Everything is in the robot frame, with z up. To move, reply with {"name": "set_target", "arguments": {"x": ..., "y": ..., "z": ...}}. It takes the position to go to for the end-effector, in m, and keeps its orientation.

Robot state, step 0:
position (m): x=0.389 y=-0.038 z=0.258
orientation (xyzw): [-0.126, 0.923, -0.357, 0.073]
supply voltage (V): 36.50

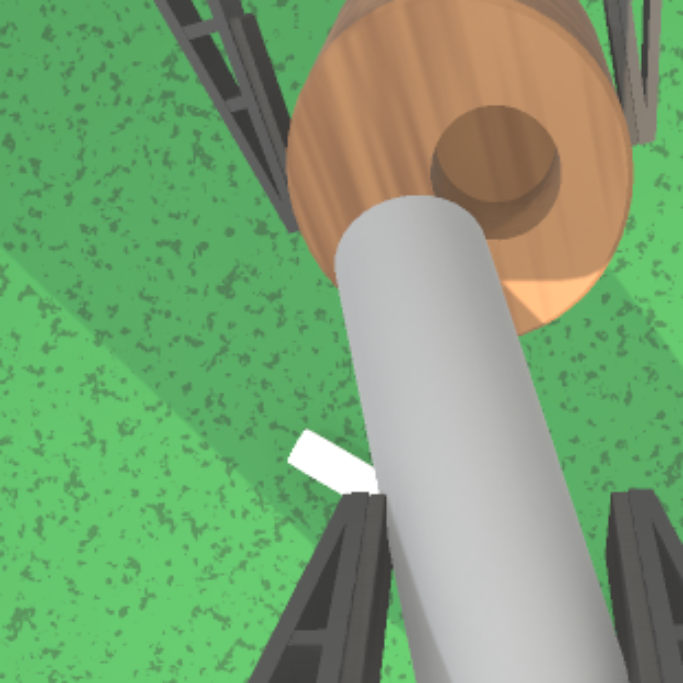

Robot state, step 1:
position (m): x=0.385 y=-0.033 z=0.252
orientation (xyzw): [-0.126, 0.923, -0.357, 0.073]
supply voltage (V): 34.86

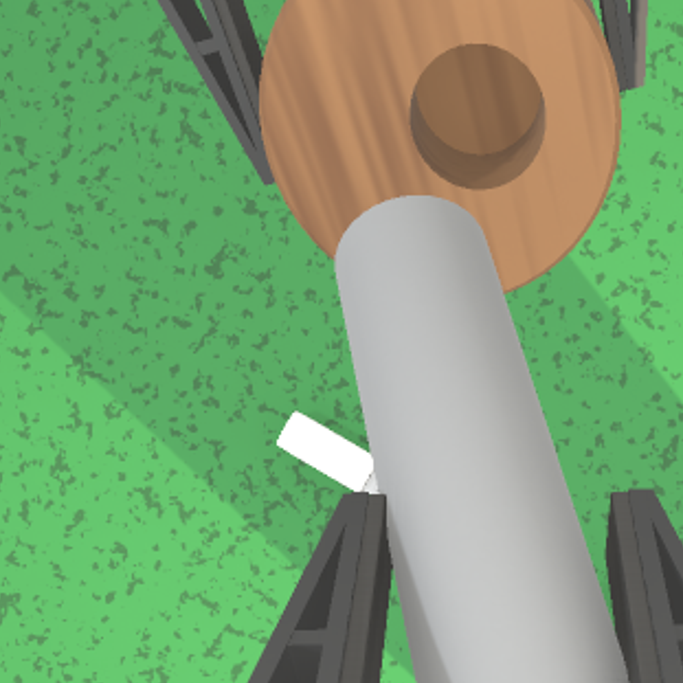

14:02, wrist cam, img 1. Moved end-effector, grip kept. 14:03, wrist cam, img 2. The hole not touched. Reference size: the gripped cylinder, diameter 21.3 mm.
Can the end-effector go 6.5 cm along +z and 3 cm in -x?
{"name": "set_target", "arguments": {"x": 0.355, "y": -0.033, "z": 0.317}}
